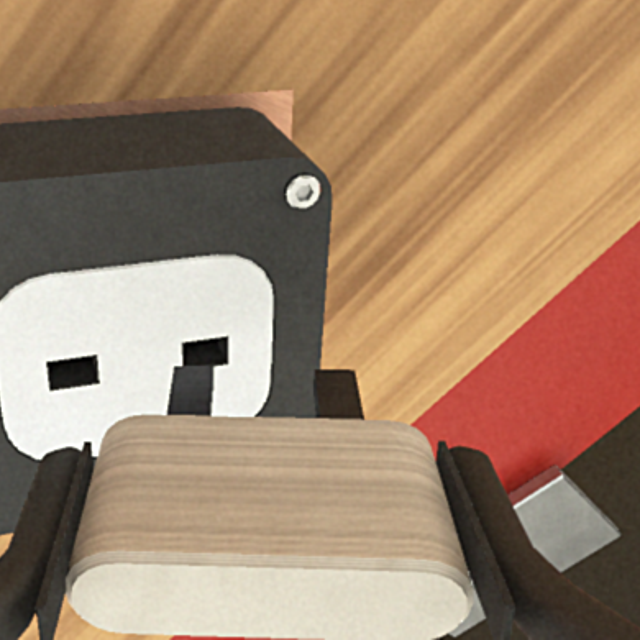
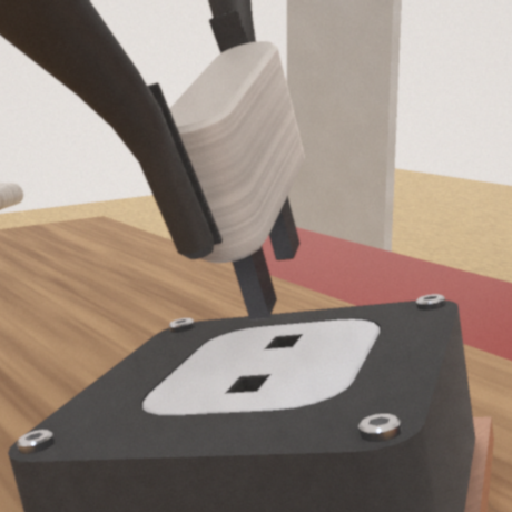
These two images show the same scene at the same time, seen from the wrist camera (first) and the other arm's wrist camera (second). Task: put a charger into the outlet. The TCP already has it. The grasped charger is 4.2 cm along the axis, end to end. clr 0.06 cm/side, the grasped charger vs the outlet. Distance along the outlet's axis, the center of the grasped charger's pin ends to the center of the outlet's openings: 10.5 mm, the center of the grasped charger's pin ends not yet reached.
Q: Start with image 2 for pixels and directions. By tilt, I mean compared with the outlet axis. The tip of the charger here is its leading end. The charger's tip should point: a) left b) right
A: a
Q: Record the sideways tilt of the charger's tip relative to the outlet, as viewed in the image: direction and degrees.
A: Right, 5°
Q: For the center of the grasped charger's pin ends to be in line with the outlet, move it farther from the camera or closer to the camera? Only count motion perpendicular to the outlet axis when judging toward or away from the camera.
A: Closer
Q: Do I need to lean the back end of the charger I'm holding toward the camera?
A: No.
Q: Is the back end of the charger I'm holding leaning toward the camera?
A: Yes.
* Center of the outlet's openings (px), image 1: (140, 363)
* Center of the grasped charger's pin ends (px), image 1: (263, 376)
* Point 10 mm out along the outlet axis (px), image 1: (151, 399)
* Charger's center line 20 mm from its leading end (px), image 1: (265, 465)
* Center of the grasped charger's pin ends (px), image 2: (277, 281)
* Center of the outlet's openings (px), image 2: (267, 361)
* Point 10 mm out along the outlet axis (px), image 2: (257, 308)
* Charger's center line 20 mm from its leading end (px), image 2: (251, 190)
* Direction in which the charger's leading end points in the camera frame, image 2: [0.26, 0.84, 0.48]
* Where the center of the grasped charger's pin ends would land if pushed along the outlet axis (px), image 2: (286, 331)
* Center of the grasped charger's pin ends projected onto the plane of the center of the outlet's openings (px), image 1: (245, 340)
